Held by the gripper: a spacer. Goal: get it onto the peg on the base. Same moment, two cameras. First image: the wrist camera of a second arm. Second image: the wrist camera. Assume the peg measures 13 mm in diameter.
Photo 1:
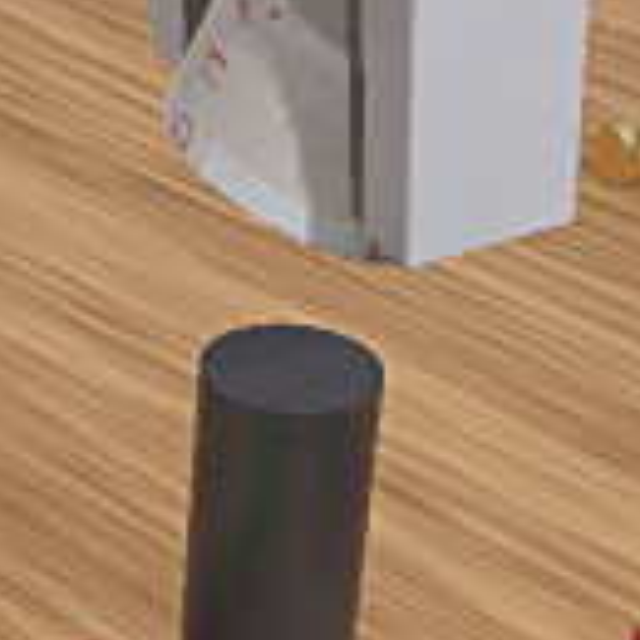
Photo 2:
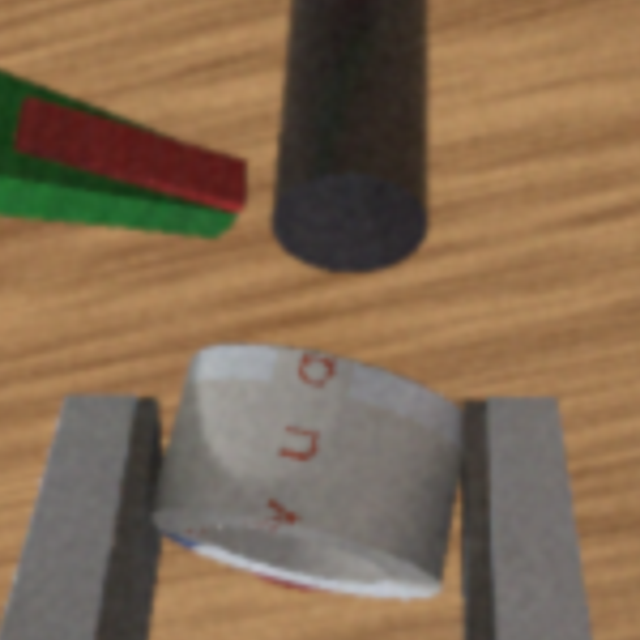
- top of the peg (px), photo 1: [292, 366]
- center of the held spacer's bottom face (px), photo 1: [308, 173]
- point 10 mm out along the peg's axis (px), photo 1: [303, 237]
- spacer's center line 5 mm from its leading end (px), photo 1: [341, 110]
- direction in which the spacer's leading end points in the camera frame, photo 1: [-0.42, 0.78, 0.45]
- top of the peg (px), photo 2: [349, 225]
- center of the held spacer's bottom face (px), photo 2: [329, 392]
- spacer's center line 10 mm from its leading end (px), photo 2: [297, 538]
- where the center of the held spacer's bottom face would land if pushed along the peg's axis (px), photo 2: [337, 220]
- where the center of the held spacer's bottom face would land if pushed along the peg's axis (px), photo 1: [290, 374]
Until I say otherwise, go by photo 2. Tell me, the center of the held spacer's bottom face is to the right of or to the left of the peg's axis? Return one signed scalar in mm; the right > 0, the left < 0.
-1.0
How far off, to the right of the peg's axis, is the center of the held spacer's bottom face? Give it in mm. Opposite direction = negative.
-1.0
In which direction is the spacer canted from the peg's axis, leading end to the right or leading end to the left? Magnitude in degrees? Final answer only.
10.3° right
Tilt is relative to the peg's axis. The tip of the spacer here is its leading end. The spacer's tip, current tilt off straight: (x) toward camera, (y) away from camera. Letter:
x
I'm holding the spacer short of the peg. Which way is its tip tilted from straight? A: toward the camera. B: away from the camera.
A
